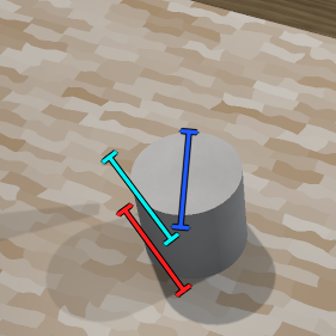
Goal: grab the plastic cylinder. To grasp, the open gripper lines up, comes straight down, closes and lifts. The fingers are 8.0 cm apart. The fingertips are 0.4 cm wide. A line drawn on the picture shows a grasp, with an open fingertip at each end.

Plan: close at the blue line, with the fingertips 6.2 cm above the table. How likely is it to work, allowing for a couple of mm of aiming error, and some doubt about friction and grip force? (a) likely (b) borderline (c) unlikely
a
